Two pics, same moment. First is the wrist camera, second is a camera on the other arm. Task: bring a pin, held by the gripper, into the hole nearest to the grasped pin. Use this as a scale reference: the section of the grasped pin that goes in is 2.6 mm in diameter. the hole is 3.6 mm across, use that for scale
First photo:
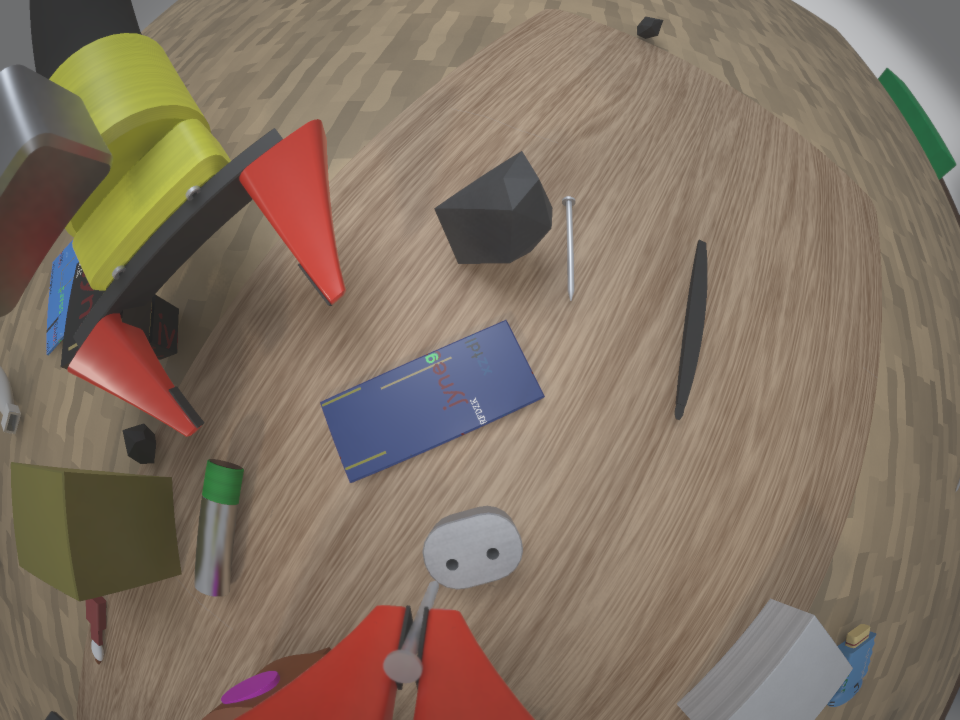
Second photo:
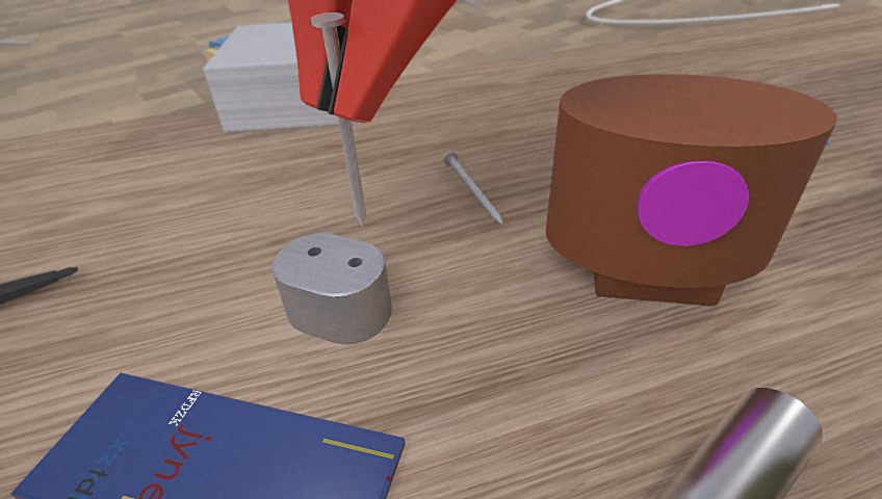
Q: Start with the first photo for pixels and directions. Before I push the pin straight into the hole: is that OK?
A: Not yet. Shift the pin 2.8 mm right and 2.4 mm towards the camera. Then slide it straight in.
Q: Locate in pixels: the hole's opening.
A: (452, 564)
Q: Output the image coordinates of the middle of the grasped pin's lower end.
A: (435, 581)
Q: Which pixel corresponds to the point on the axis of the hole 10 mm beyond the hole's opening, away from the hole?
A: (449, 574)
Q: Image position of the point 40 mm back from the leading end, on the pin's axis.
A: (408, 653)
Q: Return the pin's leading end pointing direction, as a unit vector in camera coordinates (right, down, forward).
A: [0.00, 0.25, 0.97]
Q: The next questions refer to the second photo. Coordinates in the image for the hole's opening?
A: (355, 262)
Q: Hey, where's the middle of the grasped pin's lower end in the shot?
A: (362, 226)
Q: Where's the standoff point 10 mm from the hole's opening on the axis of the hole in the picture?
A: (349, 229)
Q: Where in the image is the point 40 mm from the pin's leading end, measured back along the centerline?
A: (332, 47)
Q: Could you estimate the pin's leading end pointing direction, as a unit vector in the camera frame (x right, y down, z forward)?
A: [0.04, 0.77, 0.63]
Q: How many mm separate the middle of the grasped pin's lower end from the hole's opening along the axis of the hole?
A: 11.7 mm
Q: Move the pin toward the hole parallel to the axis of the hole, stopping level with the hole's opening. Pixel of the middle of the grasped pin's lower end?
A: (369, 264)
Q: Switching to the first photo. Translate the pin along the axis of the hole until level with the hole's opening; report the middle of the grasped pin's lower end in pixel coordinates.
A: (440, 569)
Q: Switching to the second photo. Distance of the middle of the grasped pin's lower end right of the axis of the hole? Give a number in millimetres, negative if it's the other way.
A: 3.2
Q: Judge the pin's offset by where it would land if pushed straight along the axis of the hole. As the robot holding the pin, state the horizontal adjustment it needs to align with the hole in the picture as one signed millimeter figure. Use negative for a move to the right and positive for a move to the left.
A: +3.2 mm
